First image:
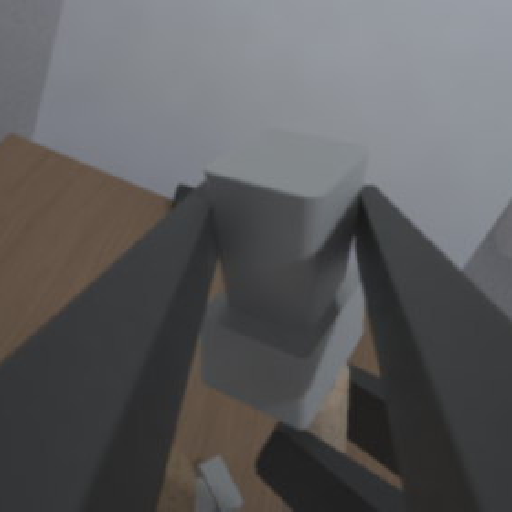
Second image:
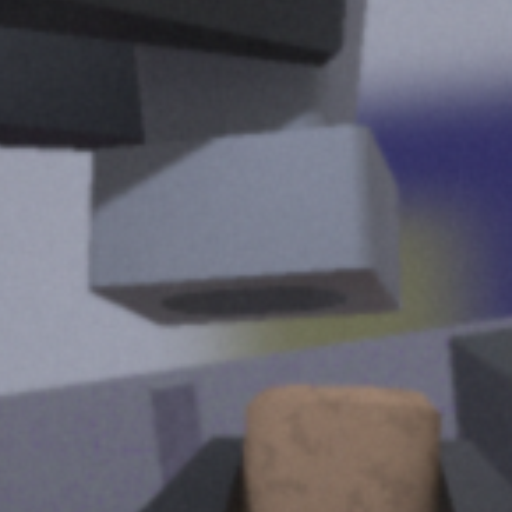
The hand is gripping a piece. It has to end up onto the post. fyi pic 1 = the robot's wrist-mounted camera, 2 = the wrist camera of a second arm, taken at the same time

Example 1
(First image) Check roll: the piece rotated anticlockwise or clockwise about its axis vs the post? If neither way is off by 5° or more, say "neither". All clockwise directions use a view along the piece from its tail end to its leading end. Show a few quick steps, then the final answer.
Across its leading end, its midline runs from [238, 335] to [338, 376]
Matched to the post, that would run from [234, 341] to [341, 370]
So it's rolled about 9° clockwise
Answer: clockwise
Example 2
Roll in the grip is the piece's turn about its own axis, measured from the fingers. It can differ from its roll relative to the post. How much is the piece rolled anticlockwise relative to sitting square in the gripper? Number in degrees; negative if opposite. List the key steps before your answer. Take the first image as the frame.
Across its leading end, its midline runs from [238, 335] to [338, 376]
Square in the fingers, that would run from [229, 353] to [342, 357]
So it's rolled about 27° clockwise
Answer: -27
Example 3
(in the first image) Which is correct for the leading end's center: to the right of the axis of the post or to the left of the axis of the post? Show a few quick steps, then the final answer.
Leading end at [286, 355], post at [316, 371]
Gap along the axis ≈ 11.8 mm
Pushed straight on, it lands at [285, 398]
Its miss has a component of 30.9 px to the left
Scale that way ≈ 4.0 px/mm
Offset = 30.9 / 4.0 = 7.7 mm
Answer: left
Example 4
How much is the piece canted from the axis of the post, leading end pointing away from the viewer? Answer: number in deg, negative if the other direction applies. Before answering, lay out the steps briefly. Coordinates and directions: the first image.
If it were straight, the piece would be seen about 53° from end-on
It's seen about 49° from end-on
Its tail end leans 53 - 49 = 4° toward the viewer, so its leading end points away from the viewer
Answer: 4
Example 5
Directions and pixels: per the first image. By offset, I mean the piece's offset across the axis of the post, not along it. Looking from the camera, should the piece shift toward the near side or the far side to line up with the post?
Far side
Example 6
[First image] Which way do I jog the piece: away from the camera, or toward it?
away
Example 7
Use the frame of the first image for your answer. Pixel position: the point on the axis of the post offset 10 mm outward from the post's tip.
[317, 337]
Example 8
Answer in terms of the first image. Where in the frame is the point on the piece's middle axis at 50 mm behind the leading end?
[289, 160]
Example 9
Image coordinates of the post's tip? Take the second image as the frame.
[343, 393]
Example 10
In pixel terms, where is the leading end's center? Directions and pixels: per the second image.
[253, 301]
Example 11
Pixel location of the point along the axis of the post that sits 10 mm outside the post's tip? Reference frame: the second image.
[345, 310]
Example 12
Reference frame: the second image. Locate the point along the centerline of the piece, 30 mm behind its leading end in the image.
[251, 80]
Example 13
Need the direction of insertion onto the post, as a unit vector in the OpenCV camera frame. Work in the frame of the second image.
[-0.04, 0.96, -0.27]
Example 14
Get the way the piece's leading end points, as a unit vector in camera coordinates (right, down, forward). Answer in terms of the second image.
[0.02, 0.97, -0.25]
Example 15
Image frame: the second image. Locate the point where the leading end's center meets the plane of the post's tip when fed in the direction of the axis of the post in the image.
[249, 395]
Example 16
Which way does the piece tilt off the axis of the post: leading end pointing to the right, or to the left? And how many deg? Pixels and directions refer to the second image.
right, 3°
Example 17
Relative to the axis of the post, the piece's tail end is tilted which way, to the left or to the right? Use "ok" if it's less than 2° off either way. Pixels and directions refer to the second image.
left
